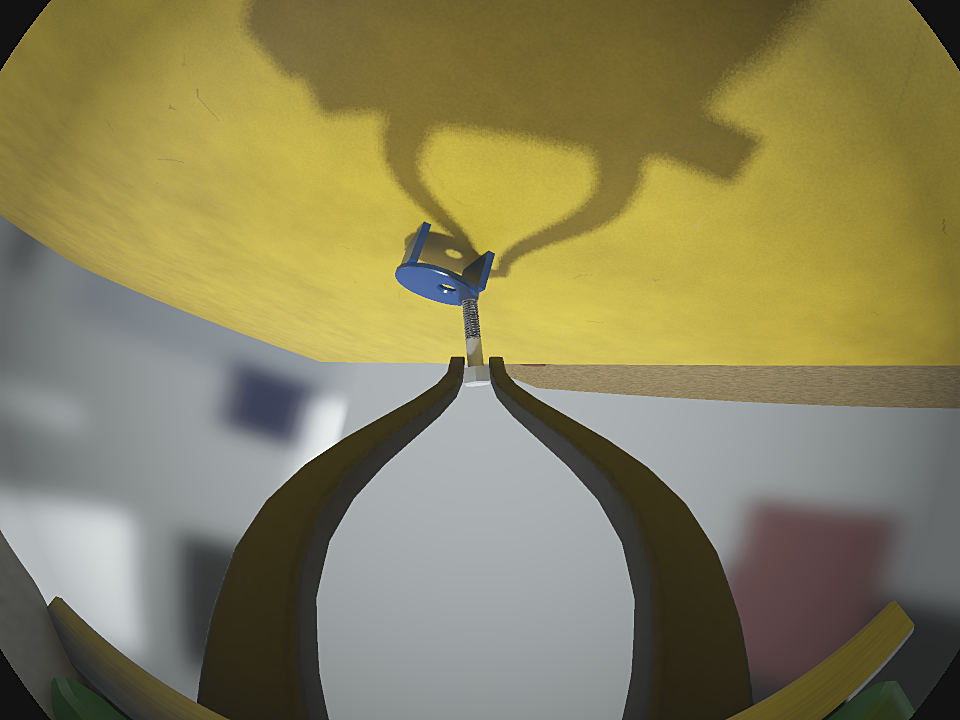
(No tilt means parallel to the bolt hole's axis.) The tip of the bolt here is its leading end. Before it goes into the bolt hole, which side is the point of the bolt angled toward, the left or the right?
It's angled toward the left.

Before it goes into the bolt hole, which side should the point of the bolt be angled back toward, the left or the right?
It should be angled back toward the right.

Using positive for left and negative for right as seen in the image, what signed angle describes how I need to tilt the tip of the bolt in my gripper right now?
-20.1°

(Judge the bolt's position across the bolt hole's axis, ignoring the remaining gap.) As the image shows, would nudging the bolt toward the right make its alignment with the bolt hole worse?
Yes

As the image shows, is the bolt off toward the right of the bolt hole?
Yes

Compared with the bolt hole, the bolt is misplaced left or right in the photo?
Right
